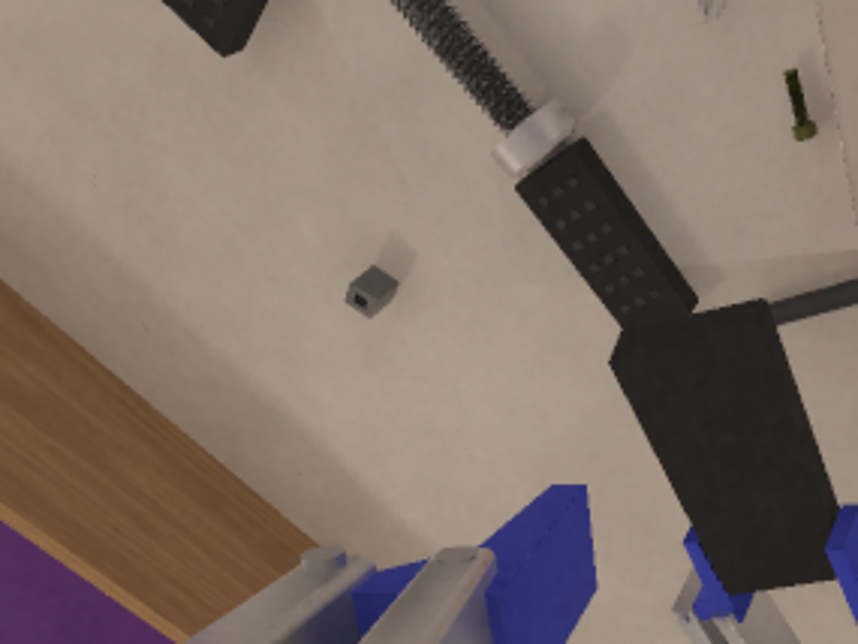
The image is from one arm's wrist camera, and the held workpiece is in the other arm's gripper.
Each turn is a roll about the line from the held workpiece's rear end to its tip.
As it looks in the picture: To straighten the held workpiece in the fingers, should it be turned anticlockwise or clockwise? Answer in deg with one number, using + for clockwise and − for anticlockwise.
15.2
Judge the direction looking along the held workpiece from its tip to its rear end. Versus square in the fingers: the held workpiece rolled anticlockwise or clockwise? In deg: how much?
Anticlockwise, 15.2°
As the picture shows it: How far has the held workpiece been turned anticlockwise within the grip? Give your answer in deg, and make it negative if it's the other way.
15.2
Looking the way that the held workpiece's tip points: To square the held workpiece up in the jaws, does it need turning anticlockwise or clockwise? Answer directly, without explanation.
Anticlockwise
